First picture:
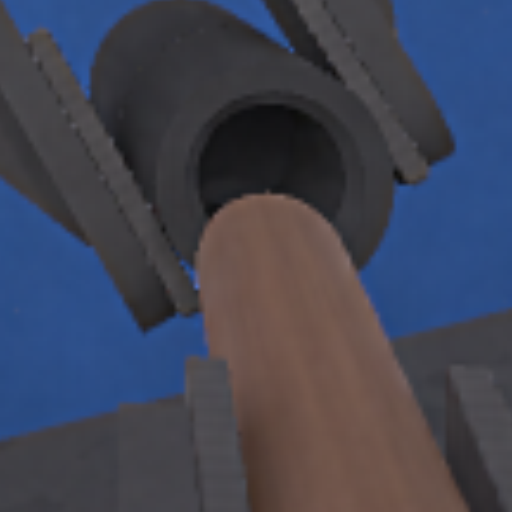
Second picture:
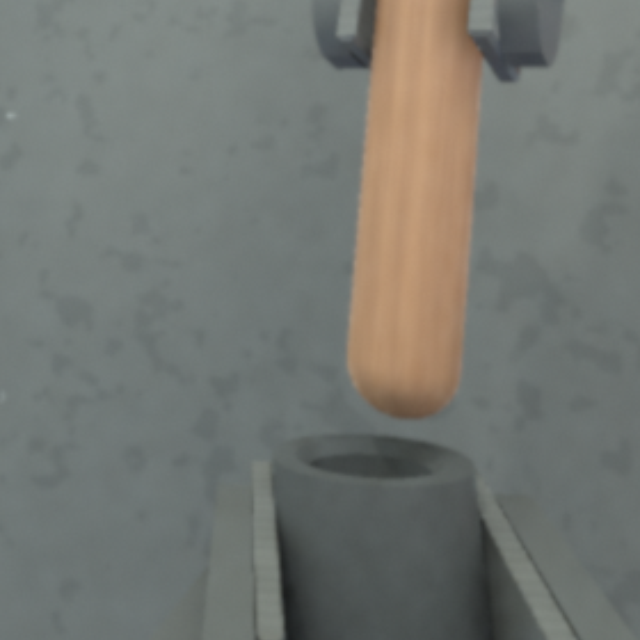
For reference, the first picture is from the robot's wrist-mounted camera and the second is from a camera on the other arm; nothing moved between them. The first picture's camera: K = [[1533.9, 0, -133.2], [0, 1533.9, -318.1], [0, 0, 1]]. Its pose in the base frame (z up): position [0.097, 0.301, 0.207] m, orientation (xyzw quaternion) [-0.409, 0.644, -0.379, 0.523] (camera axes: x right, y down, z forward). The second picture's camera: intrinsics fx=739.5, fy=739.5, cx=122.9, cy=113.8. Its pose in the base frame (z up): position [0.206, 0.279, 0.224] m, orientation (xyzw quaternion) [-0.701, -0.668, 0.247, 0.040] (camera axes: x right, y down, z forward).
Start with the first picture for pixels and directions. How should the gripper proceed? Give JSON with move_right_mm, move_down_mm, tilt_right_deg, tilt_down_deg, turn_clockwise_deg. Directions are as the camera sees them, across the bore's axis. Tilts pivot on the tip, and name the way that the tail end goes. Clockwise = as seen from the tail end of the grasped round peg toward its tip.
{"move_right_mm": 1.7, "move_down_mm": -4.1, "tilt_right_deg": 9, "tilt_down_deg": -1, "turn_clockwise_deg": 0}
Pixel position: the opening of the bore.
(275, 183)
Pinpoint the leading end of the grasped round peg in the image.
(265, 248)
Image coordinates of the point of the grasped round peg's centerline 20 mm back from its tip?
(296, 349)
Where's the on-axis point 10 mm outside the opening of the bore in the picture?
(311, 219)
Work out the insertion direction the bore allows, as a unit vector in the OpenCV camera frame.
[0.00, 0.06, 1.00]
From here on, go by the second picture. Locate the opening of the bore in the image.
(369, 456)
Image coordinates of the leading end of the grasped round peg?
(398, 416)
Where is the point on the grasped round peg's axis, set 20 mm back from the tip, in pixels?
(413, 221)
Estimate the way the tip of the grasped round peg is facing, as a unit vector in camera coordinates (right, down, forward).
[-0.12, 0.99, -0.10]
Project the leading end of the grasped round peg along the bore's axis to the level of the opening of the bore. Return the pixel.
(401, 450)
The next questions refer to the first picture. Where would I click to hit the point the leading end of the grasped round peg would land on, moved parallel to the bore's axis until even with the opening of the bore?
(254, 235)
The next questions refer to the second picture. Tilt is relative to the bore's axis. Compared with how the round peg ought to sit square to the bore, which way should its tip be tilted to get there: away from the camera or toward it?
Toward it
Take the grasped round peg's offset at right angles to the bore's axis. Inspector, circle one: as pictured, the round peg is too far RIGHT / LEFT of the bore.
Right
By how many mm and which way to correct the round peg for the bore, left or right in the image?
3 mm left
